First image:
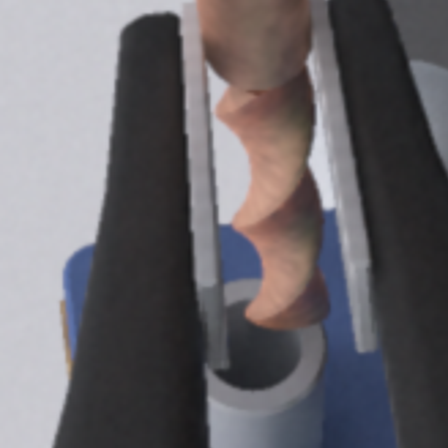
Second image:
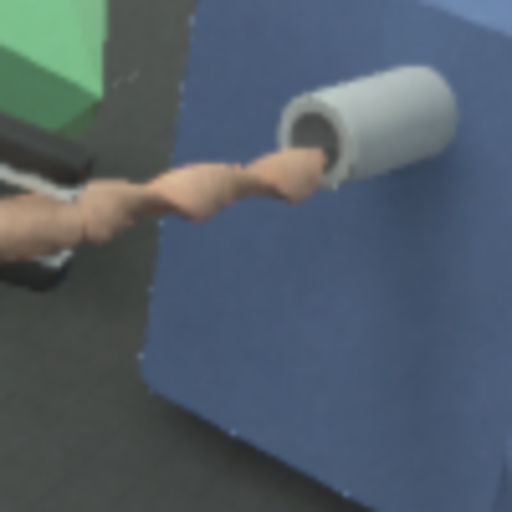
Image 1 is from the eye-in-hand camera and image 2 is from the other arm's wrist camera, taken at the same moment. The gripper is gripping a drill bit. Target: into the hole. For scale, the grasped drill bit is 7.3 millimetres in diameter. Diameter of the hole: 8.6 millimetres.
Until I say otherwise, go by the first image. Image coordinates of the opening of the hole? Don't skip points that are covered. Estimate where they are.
(253, 344)

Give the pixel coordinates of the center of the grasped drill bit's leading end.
(288, 311)

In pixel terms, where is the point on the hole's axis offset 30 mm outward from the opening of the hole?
(253, 169)

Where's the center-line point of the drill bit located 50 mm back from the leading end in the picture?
(254, 13)

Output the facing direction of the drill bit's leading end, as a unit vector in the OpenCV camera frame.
[0.02, 0.55, 0.84]

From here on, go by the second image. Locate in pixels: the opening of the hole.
(315, 143)

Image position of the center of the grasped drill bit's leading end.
(311, 173)

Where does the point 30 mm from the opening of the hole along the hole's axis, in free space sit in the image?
(165, 189)

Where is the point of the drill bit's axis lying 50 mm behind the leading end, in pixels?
(37, 223)

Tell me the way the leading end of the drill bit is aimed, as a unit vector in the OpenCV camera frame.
[0.69, -0.08, 0.72]

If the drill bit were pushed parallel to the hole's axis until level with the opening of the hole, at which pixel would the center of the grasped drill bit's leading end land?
(320, 170)

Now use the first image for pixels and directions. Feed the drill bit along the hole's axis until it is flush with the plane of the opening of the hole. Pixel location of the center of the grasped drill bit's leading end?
(287, 321)

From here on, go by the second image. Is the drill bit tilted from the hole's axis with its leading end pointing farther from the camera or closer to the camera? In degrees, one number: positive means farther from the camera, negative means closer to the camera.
-0.1

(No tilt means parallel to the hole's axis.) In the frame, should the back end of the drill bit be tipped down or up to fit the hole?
down

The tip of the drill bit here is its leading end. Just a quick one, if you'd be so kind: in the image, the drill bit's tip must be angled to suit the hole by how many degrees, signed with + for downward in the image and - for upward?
-4.7°

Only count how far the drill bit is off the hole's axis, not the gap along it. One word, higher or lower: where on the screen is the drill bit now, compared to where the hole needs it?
lower

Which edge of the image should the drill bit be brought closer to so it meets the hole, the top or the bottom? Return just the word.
top
